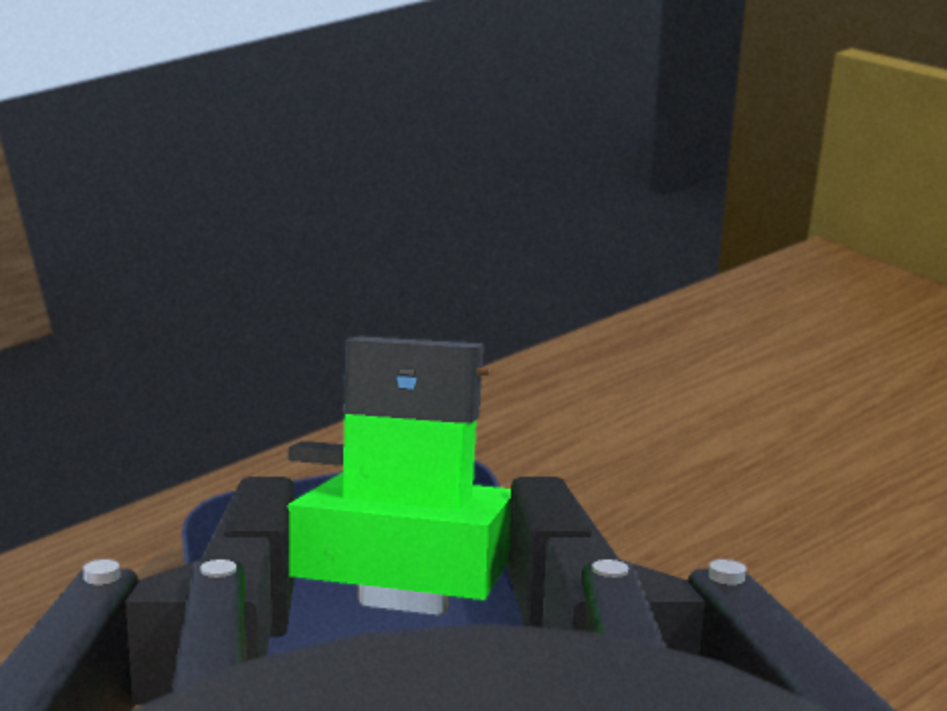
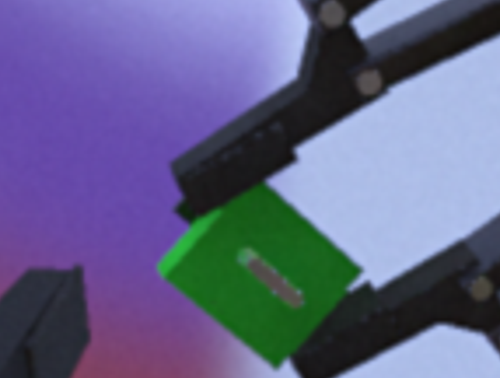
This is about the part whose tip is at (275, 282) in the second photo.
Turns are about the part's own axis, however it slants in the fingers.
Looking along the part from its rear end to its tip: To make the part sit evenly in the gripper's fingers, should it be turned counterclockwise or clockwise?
Counterclockwise

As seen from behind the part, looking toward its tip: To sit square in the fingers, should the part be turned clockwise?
No

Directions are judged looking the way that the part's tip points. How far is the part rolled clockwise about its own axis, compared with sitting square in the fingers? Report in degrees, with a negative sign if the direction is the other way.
16
